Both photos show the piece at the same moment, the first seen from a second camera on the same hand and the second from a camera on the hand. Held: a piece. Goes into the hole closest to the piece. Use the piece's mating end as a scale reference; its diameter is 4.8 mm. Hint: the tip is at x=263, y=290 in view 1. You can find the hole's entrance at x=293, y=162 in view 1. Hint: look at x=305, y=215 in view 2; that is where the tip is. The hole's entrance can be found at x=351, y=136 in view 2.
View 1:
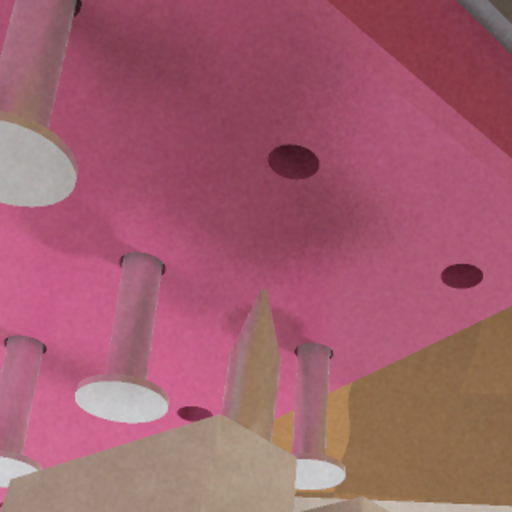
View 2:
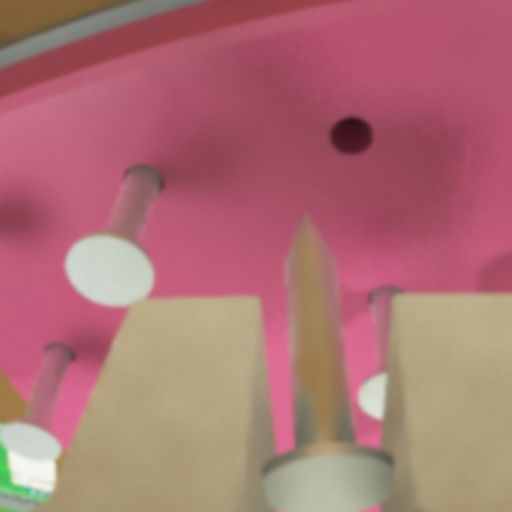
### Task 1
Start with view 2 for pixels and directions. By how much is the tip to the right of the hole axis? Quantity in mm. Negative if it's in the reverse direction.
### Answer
-6
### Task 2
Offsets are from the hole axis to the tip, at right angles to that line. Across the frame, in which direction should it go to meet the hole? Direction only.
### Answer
right
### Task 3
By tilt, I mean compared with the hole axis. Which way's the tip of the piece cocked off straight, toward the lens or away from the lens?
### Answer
Toward
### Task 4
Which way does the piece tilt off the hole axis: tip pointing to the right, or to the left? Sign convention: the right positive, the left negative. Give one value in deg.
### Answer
-3.6
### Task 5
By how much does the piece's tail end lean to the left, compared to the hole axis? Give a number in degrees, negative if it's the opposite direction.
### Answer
-3.6
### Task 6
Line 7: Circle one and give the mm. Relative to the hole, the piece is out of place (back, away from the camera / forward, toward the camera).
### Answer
Forward, toward the camera, 2 mm
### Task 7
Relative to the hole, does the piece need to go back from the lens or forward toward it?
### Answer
Back from the lens, 2 mm.
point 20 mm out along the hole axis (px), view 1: x=283, y=309
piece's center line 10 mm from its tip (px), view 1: x=252, y=384
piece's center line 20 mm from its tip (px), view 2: x=319, y=373
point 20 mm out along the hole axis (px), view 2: x=359, y=222
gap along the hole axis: 22 mm
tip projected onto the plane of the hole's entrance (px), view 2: x=307, y=122
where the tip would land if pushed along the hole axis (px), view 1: x=277, y=123
